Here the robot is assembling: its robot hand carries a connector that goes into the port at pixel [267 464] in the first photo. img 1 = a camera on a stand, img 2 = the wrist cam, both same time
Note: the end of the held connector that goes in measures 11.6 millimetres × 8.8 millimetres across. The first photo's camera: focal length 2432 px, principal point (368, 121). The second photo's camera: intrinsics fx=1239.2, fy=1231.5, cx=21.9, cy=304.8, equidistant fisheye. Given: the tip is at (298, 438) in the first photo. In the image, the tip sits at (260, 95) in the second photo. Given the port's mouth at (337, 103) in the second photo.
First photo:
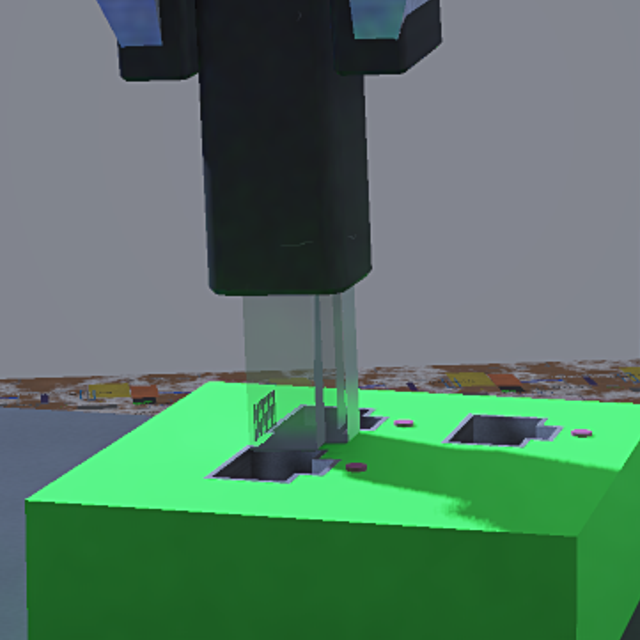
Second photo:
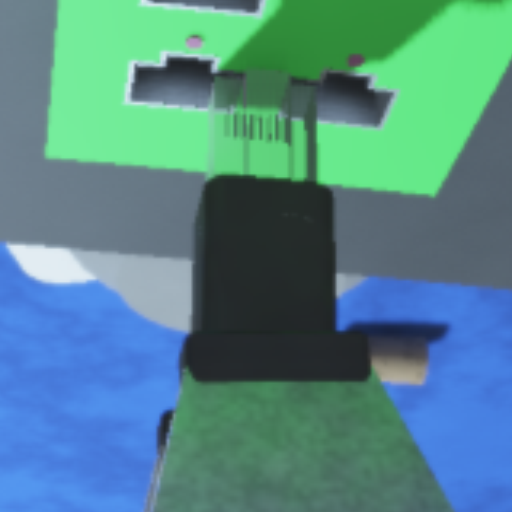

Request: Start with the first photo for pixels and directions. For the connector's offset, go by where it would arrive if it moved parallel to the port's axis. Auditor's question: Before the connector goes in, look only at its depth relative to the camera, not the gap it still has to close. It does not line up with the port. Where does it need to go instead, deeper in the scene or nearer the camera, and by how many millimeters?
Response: Nearer the camera, 8.9 mm
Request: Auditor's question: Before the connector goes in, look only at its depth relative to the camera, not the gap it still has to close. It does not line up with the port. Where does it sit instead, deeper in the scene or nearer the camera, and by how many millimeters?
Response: Deeper in the scene, 8.9 mm
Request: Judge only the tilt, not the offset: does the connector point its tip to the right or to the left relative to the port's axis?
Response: right
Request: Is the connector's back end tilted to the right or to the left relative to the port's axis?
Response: left
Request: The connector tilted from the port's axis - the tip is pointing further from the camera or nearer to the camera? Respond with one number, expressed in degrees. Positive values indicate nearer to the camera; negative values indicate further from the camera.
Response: 1
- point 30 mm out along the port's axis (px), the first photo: (264, 142)
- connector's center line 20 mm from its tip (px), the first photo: (289, 232)
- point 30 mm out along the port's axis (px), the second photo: (351, 331)
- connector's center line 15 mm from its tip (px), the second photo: (262, 206)
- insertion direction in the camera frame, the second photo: [0.08, -0.88, 0.46]
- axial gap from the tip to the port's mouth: 0.3 mm
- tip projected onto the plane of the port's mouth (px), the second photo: (260, 93)
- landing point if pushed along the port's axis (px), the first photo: (298, 441)
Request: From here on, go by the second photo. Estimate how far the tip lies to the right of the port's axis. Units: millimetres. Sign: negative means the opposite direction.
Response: -9.0
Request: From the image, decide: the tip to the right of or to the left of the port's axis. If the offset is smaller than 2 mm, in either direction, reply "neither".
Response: left
